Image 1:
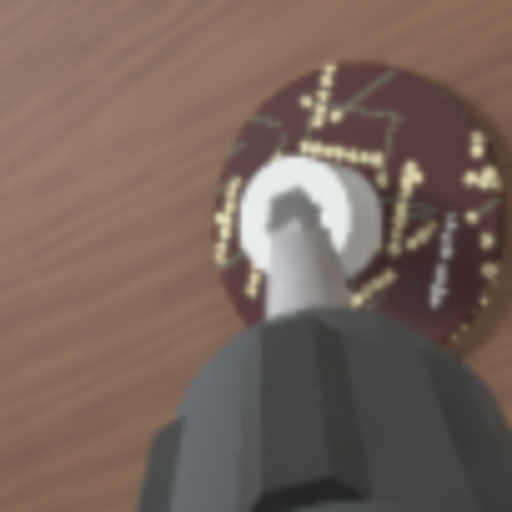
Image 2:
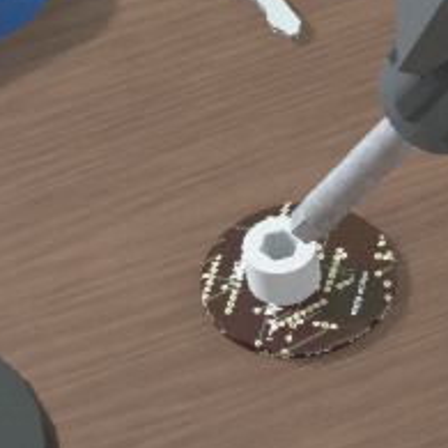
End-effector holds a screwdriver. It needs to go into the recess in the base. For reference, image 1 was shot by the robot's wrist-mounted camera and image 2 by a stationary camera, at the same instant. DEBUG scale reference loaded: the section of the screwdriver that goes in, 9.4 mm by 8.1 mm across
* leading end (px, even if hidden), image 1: (303,248)
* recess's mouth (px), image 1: (293,218)
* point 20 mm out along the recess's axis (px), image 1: (226,209)
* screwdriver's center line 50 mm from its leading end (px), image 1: (317,365)
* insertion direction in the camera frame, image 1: [0.45, 0.11, 0.89]
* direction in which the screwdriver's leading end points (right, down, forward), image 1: [-0.02, -0.16, 0.99]
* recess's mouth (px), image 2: (279,245)
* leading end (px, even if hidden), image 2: (305,227)
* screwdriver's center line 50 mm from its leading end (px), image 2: (387,144)
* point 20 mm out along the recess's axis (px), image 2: (271,190)
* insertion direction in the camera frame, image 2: [0.03, 0.56, 0.83]
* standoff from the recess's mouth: 12.0 mm
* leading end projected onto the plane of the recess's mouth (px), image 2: (309,259)
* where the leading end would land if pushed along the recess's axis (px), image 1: (339,251)

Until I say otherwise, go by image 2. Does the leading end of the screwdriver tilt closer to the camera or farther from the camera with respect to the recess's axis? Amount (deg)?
farther, 21 deg

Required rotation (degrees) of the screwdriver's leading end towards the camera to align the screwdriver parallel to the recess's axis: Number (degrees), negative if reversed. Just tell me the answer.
21

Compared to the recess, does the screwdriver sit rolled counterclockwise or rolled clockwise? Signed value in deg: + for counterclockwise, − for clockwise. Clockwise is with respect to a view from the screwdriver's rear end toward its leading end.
16

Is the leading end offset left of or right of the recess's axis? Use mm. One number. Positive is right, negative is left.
6.7

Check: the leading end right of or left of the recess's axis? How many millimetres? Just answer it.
right, 6.7 mm

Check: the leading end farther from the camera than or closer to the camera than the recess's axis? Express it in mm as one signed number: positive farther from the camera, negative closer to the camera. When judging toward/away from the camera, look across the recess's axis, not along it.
-5.9

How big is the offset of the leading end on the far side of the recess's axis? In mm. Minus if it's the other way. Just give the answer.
-5.9

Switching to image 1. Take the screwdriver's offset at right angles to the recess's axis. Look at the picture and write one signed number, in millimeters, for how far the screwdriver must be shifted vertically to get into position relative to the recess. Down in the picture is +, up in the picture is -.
-4.0 mm

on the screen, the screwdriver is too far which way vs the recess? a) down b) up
a

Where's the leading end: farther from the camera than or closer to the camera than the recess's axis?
closer

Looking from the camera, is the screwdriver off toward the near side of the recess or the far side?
Near side
